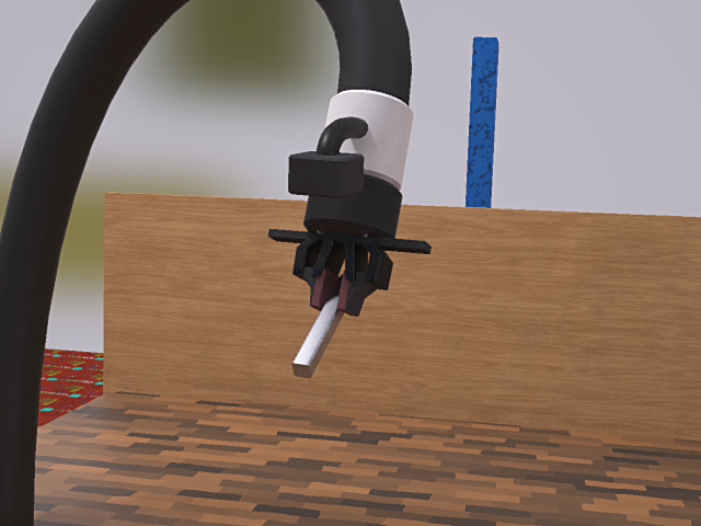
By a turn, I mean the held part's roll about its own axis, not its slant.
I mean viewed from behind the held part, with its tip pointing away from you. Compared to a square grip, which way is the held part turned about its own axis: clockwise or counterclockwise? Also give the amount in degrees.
5 deg counterclockwise
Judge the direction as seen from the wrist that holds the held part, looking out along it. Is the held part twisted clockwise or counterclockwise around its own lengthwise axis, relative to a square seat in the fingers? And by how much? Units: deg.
5 deg counterclockwise
